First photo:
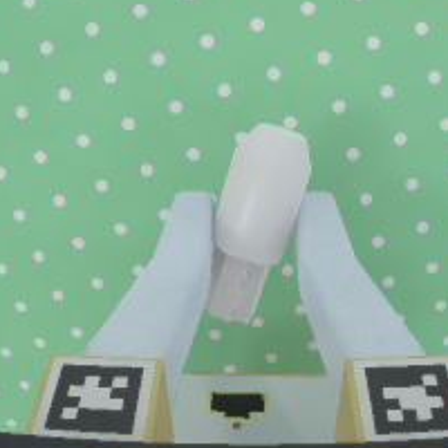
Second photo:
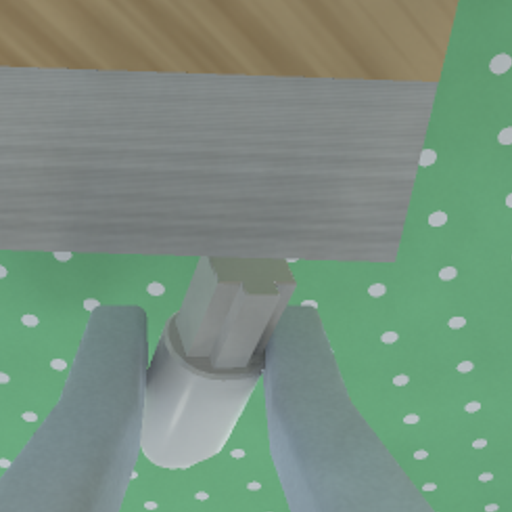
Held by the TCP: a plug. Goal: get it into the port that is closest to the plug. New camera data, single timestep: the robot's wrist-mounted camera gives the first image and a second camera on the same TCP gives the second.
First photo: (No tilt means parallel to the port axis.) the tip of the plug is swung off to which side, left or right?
left
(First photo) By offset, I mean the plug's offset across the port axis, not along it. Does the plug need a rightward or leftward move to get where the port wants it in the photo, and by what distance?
Rightward, 2.9 mm
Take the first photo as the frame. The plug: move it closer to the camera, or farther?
Closer
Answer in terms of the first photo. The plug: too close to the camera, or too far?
Too far
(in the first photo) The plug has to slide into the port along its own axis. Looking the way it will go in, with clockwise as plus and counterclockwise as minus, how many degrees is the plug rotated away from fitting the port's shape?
+17°
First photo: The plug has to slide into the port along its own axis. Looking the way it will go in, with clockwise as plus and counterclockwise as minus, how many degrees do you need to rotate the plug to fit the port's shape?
-17°
